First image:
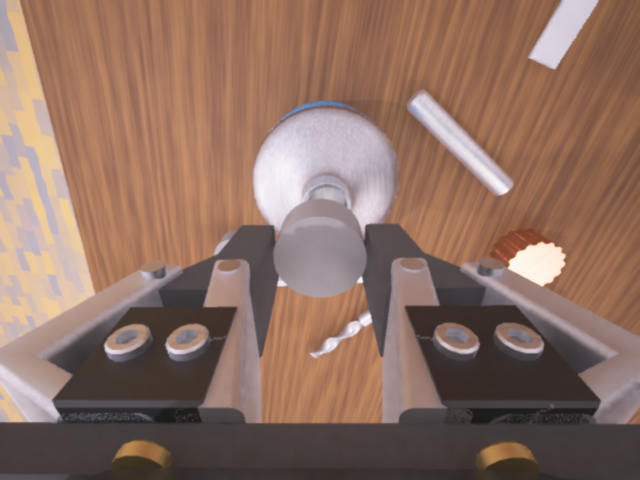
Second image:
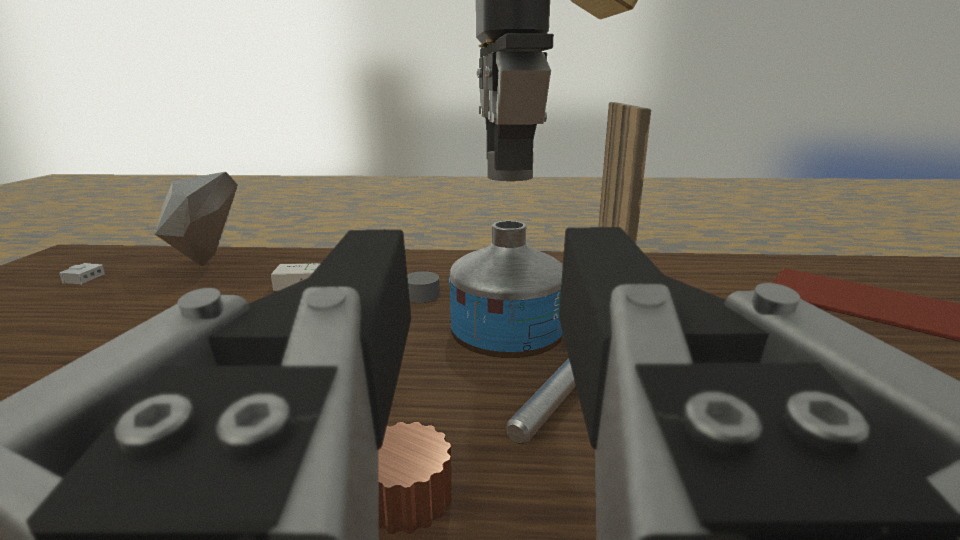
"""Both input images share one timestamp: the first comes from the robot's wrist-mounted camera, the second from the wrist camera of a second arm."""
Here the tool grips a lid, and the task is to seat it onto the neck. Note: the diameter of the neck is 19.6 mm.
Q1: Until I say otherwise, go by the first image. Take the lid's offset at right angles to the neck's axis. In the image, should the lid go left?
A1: No
